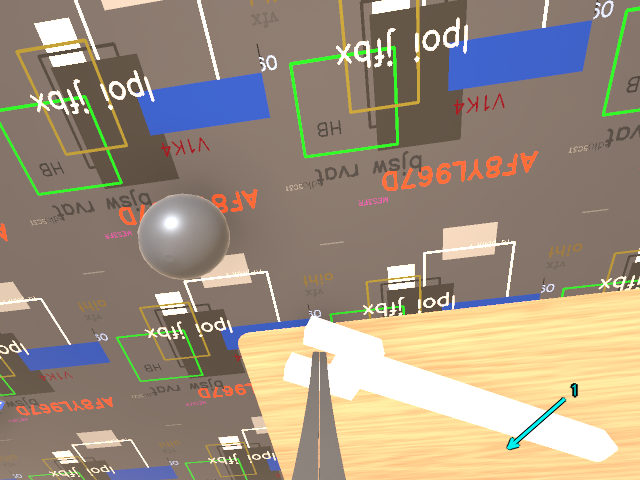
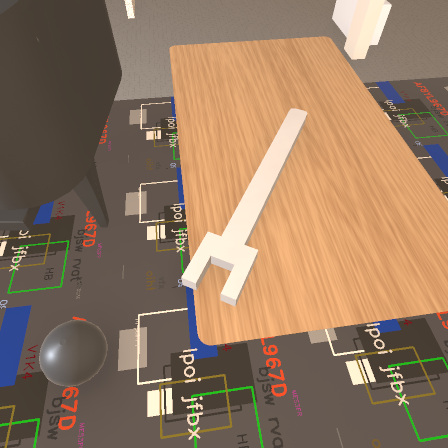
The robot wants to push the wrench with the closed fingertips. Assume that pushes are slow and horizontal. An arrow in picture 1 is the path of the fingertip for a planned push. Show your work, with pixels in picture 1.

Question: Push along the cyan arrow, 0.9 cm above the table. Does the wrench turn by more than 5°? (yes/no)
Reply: Center of mass: (451, 398)
Path: (563, 399) to (509, 447)
Looking along the push, its line passes 7.6 cm left of the center of mass.
Pushing on the left turns it clockwise.
Answer: yes
